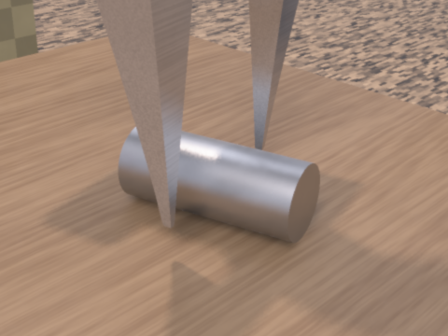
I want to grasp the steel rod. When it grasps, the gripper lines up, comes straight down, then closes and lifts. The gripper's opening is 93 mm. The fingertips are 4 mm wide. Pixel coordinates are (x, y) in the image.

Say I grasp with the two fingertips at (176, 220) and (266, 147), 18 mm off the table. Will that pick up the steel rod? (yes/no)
yes
